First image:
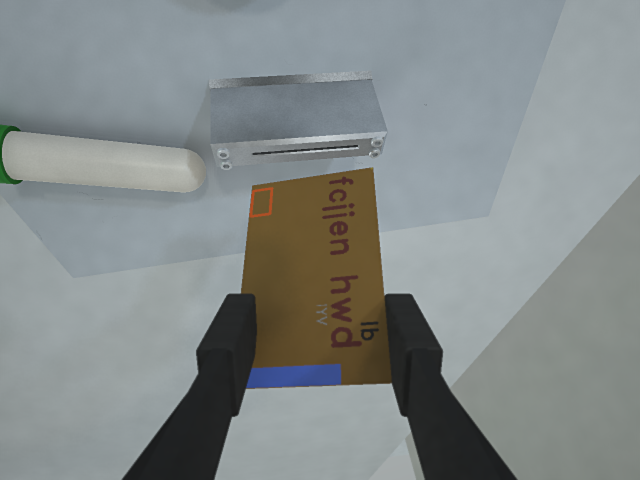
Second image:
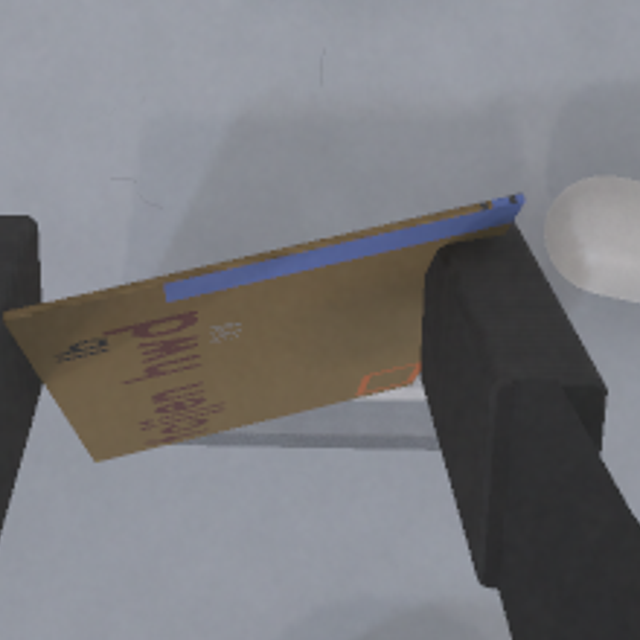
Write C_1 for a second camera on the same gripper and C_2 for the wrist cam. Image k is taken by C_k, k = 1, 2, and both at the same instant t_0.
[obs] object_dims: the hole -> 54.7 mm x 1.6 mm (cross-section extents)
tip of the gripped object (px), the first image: (310, 176)
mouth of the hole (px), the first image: (306, 150)
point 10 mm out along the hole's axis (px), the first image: (308, 165)
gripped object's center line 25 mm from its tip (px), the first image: (310, 226)
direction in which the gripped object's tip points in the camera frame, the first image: [0.00, -0.87, 0.49]
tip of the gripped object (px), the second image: (255, 420)
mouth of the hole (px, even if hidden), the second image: (267, 356)
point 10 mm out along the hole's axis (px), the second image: (261, 344)
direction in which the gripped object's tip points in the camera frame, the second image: [0.00, 0.47, 0.88]
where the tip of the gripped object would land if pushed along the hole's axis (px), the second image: (275, 450)
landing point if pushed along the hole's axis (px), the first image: (302, 124)
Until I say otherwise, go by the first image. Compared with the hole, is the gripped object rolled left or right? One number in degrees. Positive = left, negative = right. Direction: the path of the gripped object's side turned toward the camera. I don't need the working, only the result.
16
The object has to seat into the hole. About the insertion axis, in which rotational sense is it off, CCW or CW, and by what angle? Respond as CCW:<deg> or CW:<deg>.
CCW:16
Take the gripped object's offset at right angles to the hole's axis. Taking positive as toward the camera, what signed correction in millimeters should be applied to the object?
-18 mm
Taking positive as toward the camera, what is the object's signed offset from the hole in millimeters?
+18 mm
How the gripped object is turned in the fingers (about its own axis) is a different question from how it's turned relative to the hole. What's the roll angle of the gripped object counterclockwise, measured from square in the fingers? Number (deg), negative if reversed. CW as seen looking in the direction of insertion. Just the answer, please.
13
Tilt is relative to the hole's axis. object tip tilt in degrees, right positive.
8
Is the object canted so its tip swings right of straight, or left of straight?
Right
